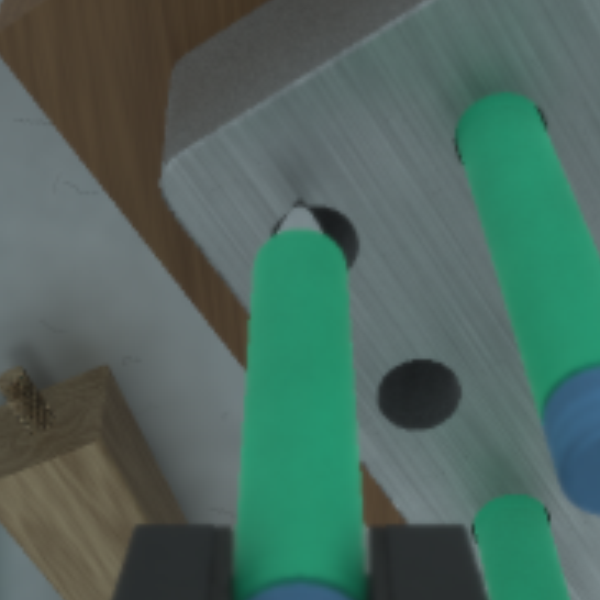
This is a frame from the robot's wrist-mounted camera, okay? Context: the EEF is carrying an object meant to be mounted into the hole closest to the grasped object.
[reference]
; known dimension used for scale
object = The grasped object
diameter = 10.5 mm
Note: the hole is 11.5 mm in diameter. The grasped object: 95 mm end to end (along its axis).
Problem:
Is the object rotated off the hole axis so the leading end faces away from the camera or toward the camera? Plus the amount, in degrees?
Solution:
away, 4°
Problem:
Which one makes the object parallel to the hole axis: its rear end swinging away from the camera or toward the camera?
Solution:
away
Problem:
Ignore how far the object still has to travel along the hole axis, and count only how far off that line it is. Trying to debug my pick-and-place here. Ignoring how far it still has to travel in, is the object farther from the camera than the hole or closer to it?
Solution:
Closer
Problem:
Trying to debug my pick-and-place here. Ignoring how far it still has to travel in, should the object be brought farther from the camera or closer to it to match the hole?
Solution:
Farther
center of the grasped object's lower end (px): (300, 202)
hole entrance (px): (313, 246)
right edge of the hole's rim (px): (358, 242)
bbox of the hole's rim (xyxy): [268, 205, 358, 286]
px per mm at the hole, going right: 7.9
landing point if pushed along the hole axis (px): (299, 196)
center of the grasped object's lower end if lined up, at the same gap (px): (314, 253)
